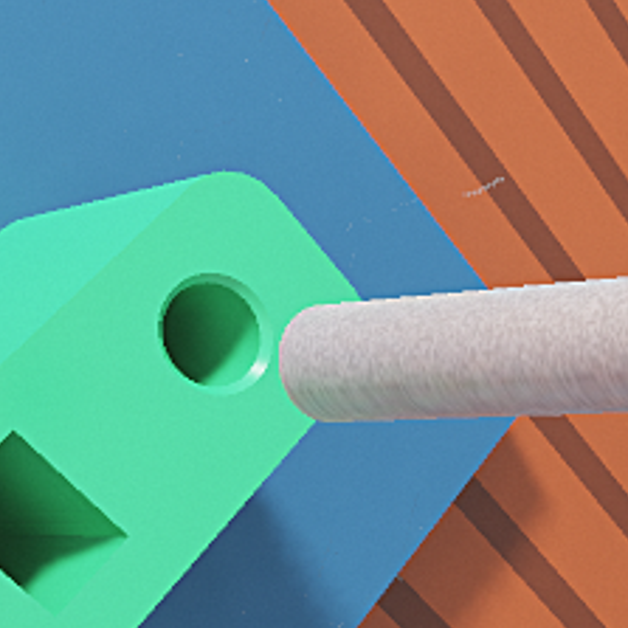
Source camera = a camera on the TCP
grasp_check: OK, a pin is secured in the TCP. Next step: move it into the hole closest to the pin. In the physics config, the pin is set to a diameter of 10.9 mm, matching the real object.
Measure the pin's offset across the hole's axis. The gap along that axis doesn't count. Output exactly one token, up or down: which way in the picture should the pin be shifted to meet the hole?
up
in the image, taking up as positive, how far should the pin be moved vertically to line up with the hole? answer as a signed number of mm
+4.2 mm
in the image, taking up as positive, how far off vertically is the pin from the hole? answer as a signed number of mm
-4.2 mm
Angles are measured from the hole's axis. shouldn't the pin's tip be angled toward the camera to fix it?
no
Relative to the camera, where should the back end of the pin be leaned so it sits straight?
Toward the camera
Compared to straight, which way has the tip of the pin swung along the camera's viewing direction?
Toward the camera
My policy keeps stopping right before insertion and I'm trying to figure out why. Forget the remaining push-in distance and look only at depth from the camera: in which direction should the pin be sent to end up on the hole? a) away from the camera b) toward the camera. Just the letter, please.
a
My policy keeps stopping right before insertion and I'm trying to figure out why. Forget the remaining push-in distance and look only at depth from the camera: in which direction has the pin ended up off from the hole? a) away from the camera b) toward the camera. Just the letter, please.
b
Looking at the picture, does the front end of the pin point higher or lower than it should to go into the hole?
higher
